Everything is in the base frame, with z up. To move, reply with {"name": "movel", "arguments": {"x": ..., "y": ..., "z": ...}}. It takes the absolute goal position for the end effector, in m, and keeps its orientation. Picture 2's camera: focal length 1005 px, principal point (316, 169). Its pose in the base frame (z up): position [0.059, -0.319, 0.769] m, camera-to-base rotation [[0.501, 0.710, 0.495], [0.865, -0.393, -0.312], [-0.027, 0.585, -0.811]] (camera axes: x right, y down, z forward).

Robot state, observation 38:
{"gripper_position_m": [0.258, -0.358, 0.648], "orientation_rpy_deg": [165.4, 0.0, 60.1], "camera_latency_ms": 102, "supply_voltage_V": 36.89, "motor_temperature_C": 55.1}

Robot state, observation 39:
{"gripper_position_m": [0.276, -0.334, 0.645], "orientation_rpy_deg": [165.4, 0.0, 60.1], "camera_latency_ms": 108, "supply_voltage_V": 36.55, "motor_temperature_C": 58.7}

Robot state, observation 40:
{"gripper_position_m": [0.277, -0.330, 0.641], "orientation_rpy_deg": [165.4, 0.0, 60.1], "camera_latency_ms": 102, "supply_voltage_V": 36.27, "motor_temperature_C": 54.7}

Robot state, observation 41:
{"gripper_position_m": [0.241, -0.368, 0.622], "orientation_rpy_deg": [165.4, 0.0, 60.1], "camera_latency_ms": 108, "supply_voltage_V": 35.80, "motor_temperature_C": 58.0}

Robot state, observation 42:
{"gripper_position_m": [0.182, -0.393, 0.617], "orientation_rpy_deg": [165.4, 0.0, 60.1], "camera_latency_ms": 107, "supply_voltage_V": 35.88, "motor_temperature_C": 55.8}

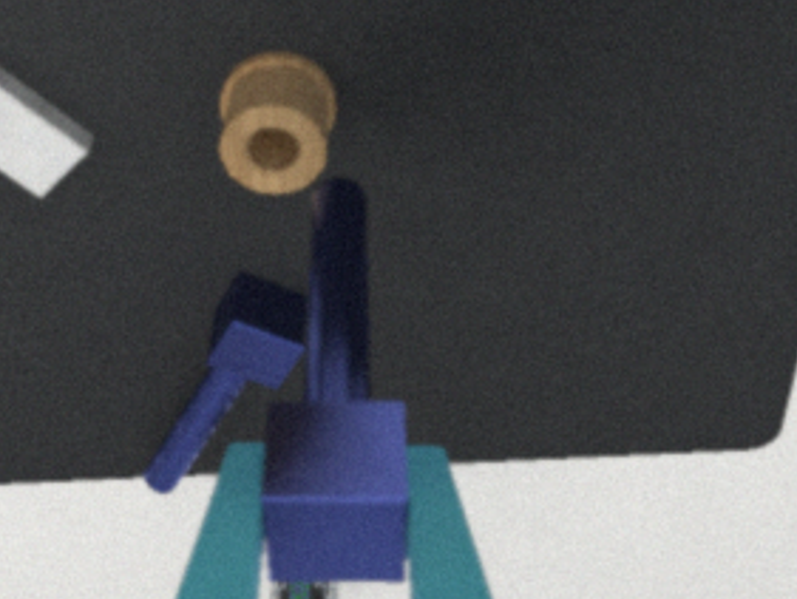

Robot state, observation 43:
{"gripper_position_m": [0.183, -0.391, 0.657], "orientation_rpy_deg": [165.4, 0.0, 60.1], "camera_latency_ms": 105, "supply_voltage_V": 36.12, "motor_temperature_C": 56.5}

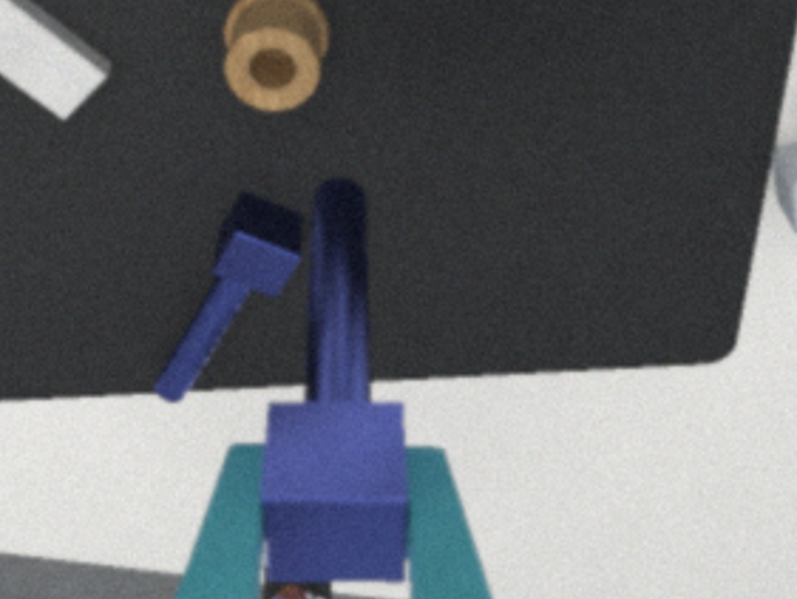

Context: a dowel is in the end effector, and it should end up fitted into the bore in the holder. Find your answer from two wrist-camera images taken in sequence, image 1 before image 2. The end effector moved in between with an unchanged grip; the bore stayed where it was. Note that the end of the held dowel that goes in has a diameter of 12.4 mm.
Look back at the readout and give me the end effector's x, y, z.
[0.183, -0.391, 0.657]
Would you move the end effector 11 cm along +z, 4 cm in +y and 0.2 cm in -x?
{"name": "movel", "arguments": {"x": 0.181, "y": -0.351, "z": 0.767}}
